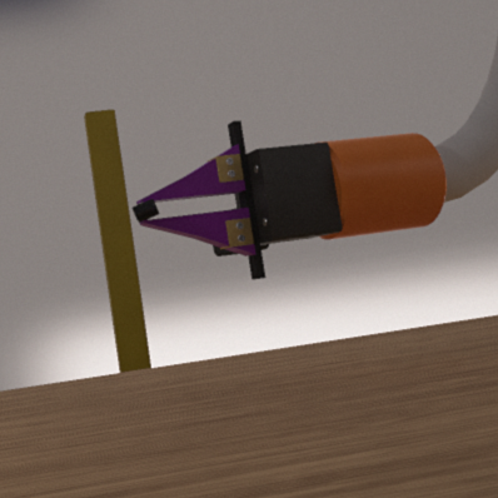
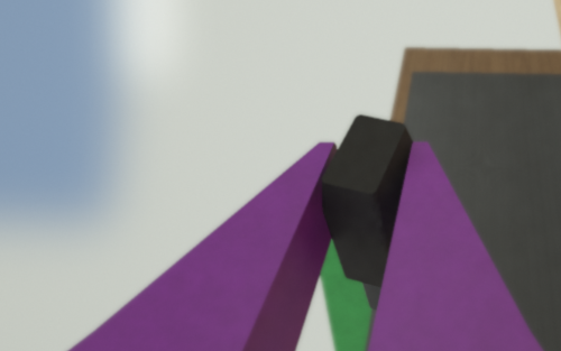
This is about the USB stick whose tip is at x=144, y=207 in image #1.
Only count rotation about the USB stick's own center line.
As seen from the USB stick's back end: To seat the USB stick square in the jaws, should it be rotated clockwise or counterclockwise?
Counterclockwise
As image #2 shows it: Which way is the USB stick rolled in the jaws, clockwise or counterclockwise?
Clockwise
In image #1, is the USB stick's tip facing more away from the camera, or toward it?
Toward
